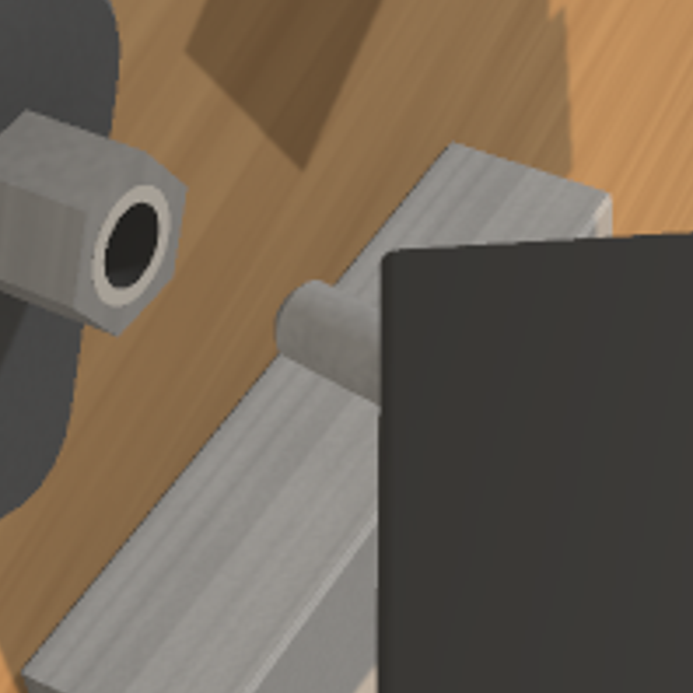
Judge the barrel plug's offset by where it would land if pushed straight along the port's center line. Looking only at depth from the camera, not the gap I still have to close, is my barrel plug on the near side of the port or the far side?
It's on the far side.

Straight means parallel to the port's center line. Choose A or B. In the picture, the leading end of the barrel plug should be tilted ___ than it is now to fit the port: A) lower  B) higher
A
